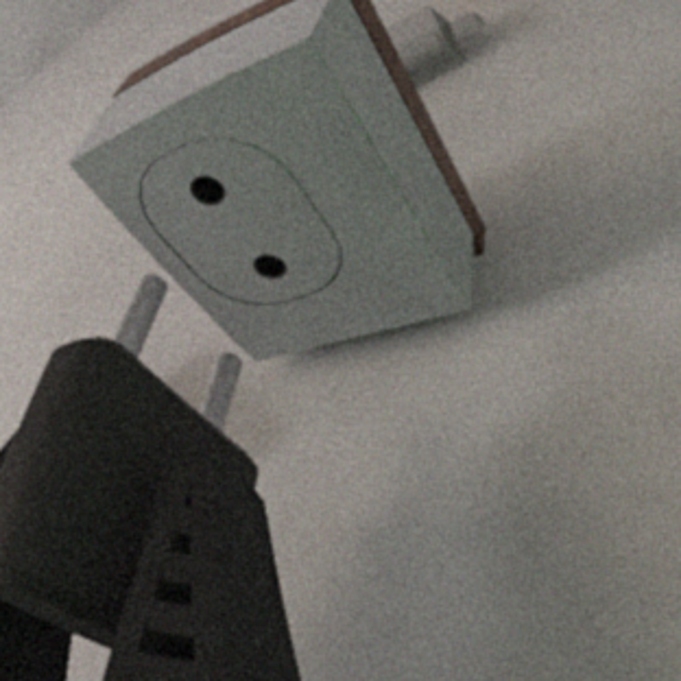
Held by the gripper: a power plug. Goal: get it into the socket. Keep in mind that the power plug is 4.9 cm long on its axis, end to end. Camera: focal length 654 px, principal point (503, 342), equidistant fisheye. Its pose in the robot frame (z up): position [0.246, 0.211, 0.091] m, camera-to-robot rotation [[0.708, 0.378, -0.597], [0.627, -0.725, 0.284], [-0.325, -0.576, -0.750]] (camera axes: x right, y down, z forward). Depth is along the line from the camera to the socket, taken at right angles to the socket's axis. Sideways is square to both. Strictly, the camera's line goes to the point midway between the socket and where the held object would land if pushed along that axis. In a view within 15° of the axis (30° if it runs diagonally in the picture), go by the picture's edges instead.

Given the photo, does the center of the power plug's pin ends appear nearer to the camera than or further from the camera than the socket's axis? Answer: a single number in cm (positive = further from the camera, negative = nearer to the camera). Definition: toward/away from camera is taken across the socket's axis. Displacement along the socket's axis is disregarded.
0.3
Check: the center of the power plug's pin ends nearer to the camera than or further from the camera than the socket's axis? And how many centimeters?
0.3 cm further
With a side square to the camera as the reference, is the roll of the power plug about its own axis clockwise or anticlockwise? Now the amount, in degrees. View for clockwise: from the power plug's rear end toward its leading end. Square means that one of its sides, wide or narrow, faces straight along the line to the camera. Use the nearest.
35° clockwise
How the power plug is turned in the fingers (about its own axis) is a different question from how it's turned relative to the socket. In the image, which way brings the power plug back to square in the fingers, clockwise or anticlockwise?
clockwise
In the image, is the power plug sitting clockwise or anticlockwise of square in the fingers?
anticlockwise
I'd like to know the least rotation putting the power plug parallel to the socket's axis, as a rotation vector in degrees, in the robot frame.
[2, 1, 1]
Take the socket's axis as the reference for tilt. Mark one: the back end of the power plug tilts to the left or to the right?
left
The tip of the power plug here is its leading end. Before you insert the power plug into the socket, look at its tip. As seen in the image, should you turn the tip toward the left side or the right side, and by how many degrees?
The left side, 2 degrees
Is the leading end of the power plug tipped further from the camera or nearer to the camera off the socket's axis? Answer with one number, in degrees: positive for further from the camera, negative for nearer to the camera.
1
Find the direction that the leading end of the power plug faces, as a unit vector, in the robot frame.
[-0.67, 0.75, -0.04]
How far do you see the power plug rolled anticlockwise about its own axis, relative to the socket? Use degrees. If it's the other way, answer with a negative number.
1
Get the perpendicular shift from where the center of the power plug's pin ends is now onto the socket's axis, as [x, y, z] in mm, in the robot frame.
[2.8, 2.6, 0.6]
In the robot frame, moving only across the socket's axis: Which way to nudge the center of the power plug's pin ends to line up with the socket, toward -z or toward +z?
+z
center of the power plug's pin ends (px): (194, 322)
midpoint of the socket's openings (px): (239, 230)
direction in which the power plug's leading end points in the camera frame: [0.01, -0.77, 0.64]
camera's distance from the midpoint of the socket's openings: 11.3 cm
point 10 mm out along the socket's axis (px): (224, 273)
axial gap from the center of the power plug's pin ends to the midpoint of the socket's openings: 1.8 cm
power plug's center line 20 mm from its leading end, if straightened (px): (159, 435)
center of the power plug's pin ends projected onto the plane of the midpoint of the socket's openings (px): (224, 239)
